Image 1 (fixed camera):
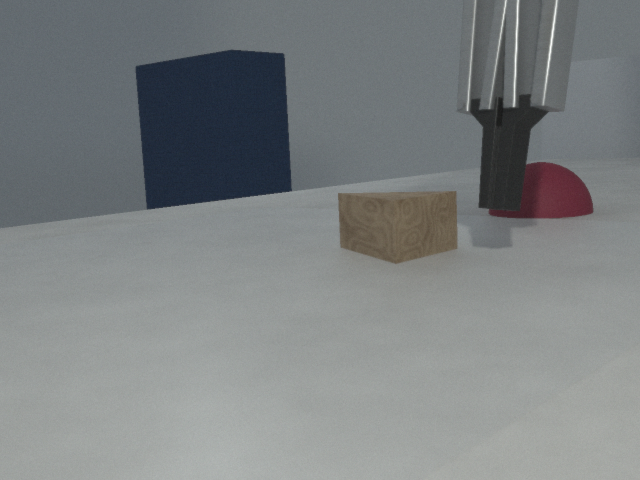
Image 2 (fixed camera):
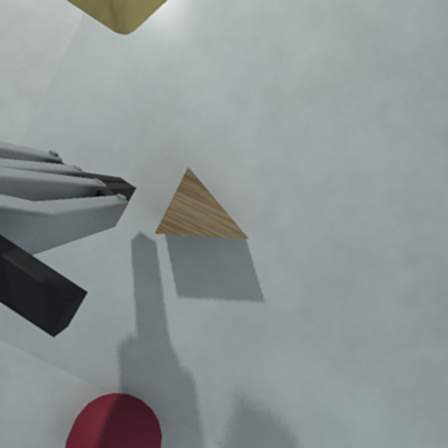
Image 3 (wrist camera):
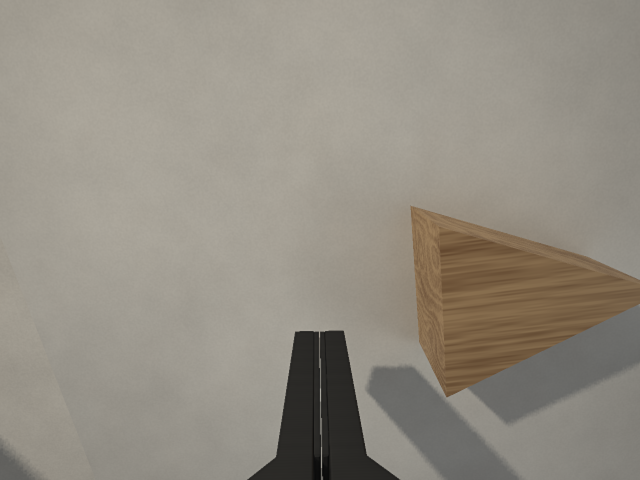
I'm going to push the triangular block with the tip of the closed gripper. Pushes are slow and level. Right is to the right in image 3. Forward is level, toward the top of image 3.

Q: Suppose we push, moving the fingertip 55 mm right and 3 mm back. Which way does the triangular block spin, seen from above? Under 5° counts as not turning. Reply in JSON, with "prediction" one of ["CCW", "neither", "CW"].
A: {"prediction": "CCW"}

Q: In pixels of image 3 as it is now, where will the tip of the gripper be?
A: [498, 355]

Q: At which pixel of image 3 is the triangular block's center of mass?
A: [491, 287]
